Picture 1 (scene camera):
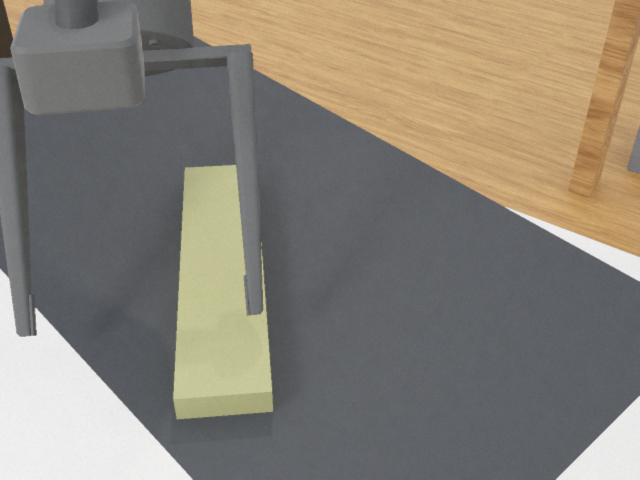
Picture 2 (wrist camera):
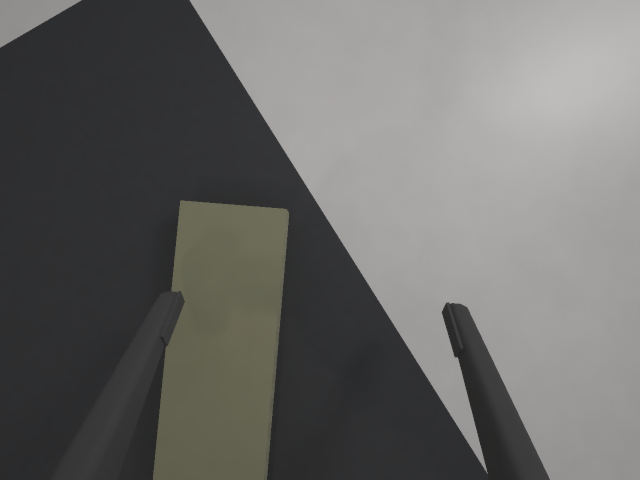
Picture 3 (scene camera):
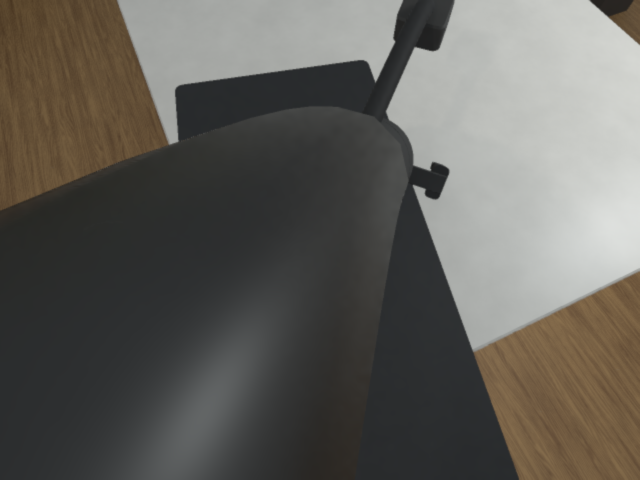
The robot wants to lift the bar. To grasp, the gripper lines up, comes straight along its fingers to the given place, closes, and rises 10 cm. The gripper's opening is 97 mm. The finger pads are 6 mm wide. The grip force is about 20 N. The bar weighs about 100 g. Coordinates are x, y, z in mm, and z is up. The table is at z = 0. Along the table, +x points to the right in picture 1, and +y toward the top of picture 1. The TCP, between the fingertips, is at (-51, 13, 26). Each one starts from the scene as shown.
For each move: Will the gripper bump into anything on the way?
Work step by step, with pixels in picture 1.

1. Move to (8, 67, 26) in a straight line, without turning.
Path of the gripper's tip: (142, 325) to (273, 252)
Height above the table: 26 mm to 26 mm
Nothing is in the way.
Answer: No

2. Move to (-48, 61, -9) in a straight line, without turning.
Path of the gripper's tip: (142, 325) to (171, 307)
Height above the table: 26 mm to -9 mm
After 18 mm, a finger hits the bar at (252, 310).
Answer: Yes

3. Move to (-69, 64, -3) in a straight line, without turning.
Path of the gripper's tip: (142, 325) to (131, 295)
Height above the table: 26 mm to -3 mm
After 22 mm, a finger hits the bar at (237, 304).
Answer: Yes

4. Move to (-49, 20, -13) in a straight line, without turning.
Path of the gripper's tip: (142, 325) to (158, 371)
Height above the table: 26 mm to -13 mm
After 10 mm, a finger hits the bar at (249, 328).
Answer: Yes
